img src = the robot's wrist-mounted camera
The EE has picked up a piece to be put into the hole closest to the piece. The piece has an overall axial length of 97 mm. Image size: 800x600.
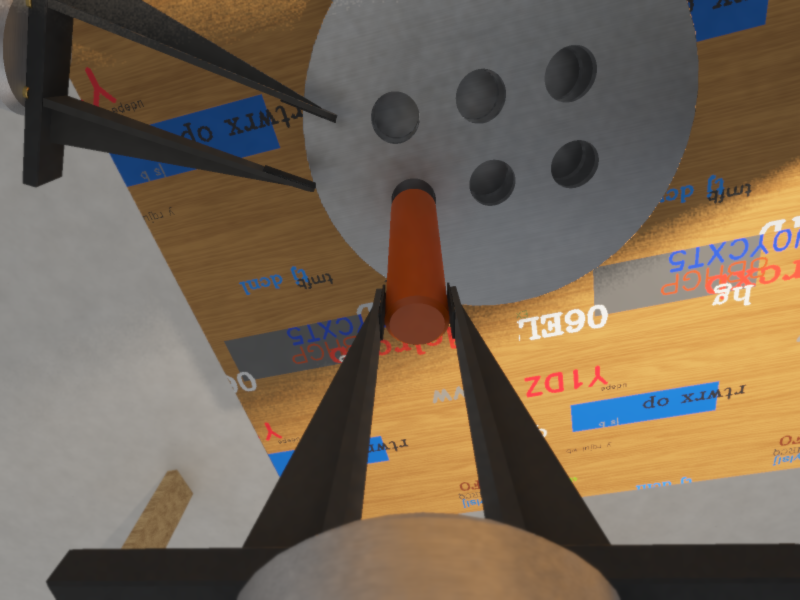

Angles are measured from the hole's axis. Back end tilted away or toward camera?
away

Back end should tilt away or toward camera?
toward

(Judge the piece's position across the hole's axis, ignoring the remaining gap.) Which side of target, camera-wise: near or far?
Far.
